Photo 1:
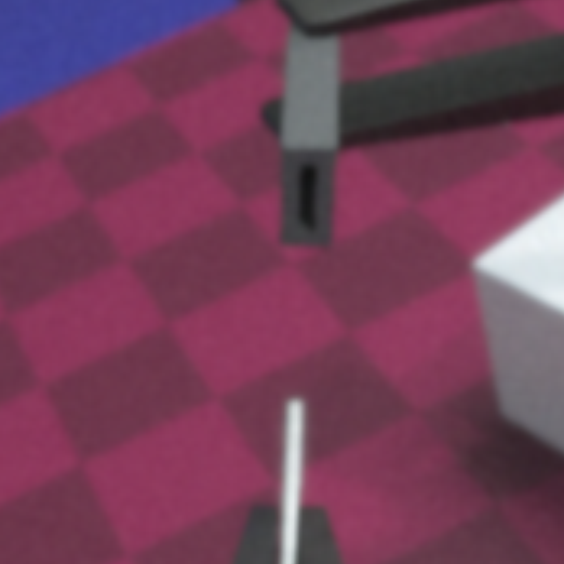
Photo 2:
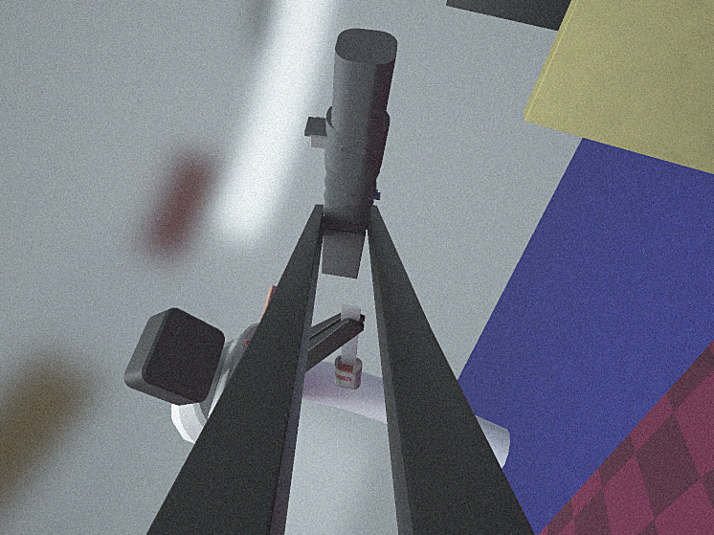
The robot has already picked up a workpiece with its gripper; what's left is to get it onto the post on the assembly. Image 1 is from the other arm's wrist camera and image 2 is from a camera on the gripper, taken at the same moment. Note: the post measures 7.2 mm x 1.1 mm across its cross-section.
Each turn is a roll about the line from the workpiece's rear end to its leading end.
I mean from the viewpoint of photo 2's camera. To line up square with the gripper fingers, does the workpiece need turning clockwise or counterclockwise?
counterclockwise
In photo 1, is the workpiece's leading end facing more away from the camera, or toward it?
toward
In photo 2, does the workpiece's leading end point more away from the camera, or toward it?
away
